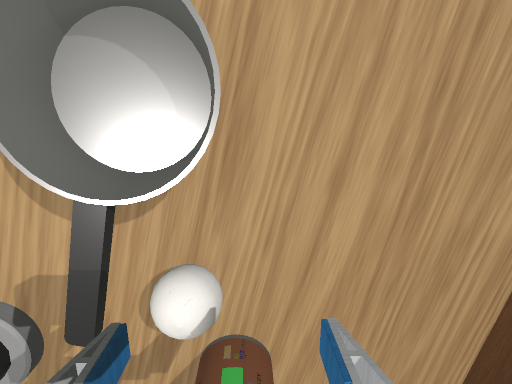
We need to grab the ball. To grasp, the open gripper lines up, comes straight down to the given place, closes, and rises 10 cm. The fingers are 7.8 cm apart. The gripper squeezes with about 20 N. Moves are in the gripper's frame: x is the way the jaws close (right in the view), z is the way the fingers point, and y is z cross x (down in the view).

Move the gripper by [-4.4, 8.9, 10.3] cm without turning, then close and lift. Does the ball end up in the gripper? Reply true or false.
false

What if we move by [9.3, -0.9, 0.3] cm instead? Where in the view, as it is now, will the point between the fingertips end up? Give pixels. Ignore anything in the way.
[448, 308]

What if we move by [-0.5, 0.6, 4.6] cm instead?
[223, 287]

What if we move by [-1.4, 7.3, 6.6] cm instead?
[215, 355]

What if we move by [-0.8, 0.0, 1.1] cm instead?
[209, 319]

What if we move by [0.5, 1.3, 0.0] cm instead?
[239, 363]

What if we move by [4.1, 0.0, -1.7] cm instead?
[337, 369]
